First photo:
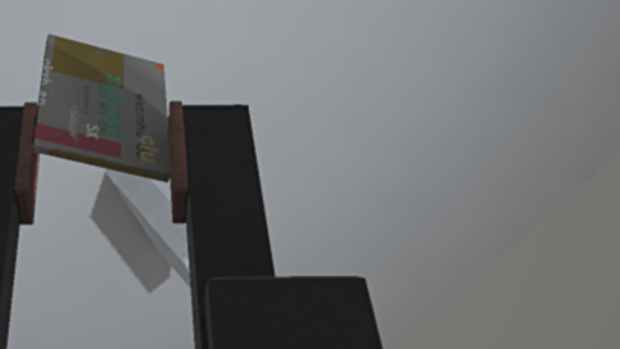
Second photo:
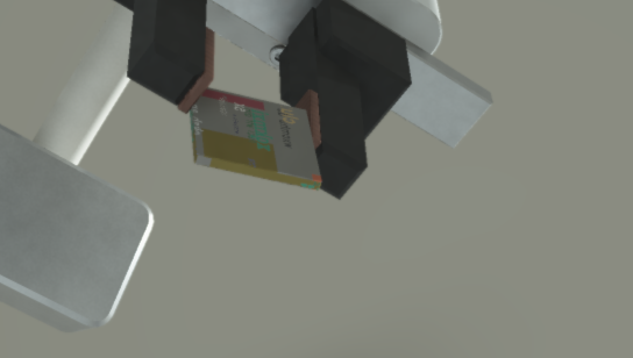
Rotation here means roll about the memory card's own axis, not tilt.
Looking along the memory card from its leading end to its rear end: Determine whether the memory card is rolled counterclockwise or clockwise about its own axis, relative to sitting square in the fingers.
counterclockwise
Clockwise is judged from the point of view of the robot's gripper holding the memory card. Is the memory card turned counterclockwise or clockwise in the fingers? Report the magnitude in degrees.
clockwise, 19 deg
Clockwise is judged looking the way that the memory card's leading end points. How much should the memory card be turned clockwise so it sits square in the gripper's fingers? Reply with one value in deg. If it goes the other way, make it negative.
-19
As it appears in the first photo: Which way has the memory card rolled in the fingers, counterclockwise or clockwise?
clockwise
